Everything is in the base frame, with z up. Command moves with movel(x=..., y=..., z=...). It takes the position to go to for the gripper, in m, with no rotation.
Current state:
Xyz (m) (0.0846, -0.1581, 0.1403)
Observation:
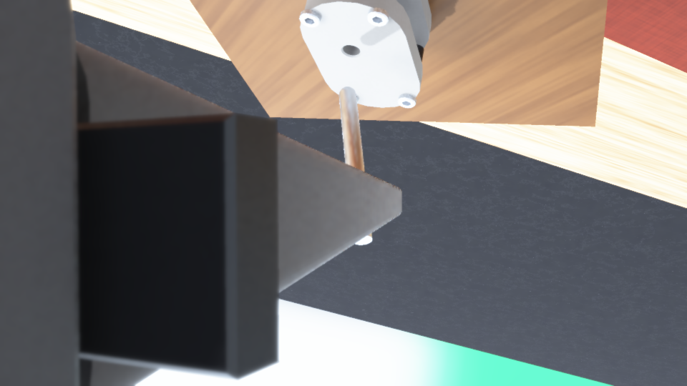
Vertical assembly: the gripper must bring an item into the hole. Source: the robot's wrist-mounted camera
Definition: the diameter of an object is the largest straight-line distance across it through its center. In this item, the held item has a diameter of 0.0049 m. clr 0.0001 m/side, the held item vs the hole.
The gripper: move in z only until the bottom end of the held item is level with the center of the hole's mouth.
movel(x=0.0846, y=-0.1581, z=0.1286)
